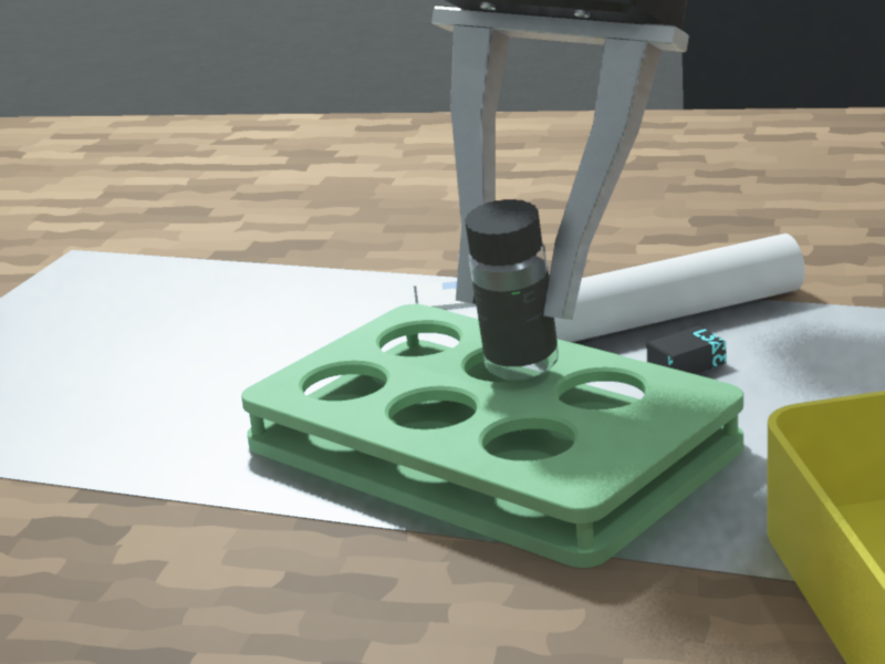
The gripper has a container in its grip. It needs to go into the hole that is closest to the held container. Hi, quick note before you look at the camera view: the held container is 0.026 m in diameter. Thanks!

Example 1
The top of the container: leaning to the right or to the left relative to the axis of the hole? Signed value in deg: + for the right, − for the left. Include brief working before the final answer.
Lower end at (522, 363)
50 mm back along its center line: (504, 237)
If it were straight, that would be at (513, 229)
The difference has a component of 9.1 px to the left
At about 2.98 px/mm, that's 9.1 / 2.98 = 3.1 mm
Its top leans asin(3.1 / 50) = 4° that way, so its lower end points to the right
Answer: -4
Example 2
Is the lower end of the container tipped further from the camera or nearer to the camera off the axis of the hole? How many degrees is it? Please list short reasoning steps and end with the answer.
Lower end at (522, 363)
50 mm back along its center line: (504, 237)
If it were straight, that would be at (513, 229)
The difference has a component of 6.4 px nearer to the camera
At about 1.07 px/mm, that's 6.4 / 1.07 = 6.0 mm
Its top leans asin(6.0 / 50) = 7° that way, so its lower end points further from the camera
Answer: 7 deg further
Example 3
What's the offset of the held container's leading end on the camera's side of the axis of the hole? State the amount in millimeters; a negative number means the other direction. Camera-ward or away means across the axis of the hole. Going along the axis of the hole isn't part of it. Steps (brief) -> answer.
Lower end at (522, 363), hole at (506, 361)
Gap along the axis ≈ 5.3 mm
Pushed straight in, it lands at (523, 376)
Its miss has a component of 16.1 px nearer to the camera
Scale that way ≈ 1.22 px/mm
Offset = 16.1 / 1.22 = 13.2 mm
Answer: 13.2
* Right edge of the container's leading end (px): (553, 359)
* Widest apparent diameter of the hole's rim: 85 px
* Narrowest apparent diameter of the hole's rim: 36 px
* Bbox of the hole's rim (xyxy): [463, 343, 548, 380]
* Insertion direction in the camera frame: [0.08, 0.91, 0.41]
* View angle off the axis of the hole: 65 deg
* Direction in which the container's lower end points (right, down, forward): [0.14, 0.85, 0.51]
